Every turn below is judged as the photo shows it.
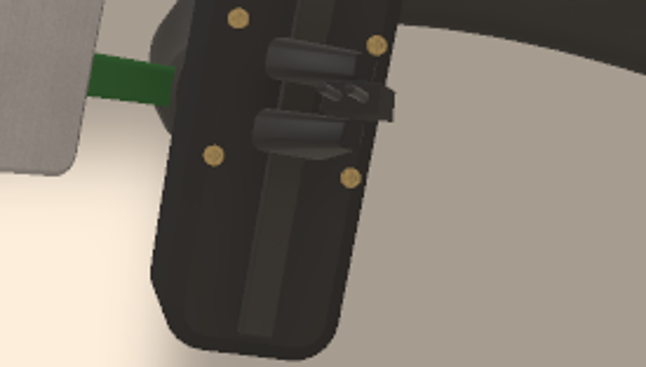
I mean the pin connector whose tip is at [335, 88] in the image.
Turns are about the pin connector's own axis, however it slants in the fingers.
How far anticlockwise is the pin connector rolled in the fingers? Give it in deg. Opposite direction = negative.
7
